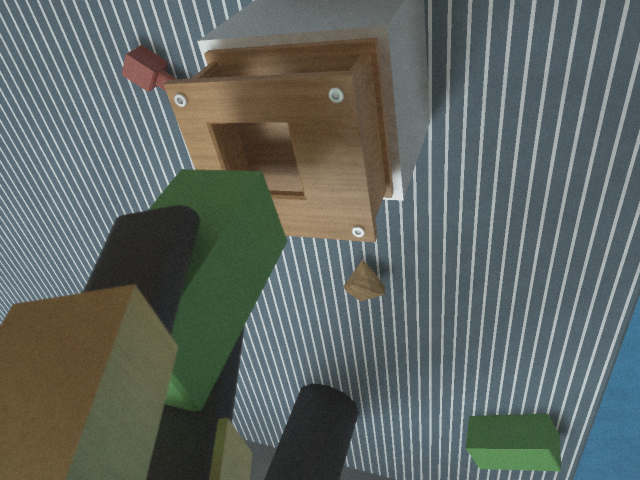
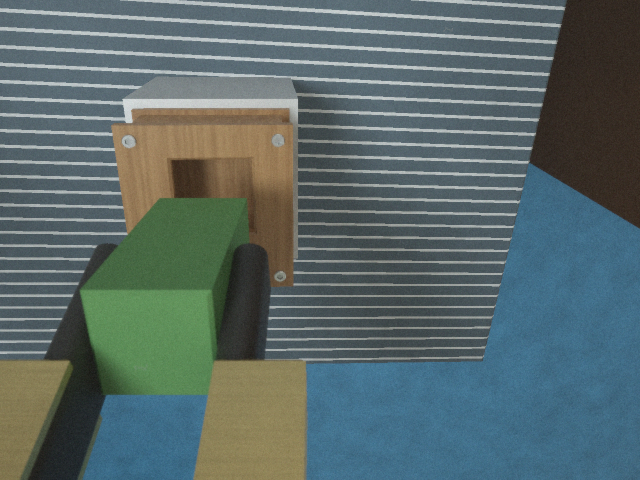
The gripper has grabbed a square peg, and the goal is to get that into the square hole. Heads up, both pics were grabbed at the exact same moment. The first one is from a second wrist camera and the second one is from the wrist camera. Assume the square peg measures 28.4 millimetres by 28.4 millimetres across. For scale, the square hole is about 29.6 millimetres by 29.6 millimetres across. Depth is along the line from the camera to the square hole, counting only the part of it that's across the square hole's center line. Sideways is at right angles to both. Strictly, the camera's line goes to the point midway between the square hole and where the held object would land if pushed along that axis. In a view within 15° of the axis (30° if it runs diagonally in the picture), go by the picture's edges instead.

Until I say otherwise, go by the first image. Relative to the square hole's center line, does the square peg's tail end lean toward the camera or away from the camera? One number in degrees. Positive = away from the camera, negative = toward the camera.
5
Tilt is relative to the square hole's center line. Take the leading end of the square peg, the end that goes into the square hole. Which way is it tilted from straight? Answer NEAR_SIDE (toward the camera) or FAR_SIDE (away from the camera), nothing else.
NEAR_SIDE
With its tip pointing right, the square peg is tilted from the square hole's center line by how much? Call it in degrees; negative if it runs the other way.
-3
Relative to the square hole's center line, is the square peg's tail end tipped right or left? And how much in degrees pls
right, 3°
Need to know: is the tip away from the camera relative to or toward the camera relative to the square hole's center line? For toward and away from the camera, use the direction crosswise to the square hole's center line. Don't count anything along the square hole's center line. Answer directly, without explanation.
toward
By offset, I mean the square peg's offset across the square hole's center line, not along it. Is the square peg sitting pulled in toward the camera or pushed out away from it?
Pulled in toward the camera, 3.2 mm.
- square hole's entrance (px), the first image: [257, 161]
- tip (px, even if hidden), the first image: [237, 203]
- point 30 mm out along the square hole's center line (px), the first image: [218, 211]
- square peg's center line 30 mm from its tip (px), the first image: [191, 274]
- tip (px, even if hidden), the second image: [207, 236]
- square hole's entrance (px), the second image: [213, 198]
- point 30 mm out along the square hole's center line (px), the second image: [204, 230]
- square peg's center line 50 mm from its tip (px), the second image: [166, 319]
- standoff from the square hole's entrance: 0.0255 m
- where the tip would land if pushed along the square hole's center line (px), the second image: [214, 208]
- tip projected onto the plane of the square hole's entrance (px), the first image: [268, 162]
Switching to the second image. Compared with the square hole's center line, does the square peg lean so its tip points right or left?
right
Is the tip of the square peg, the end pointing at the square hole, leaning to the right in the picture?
Yes
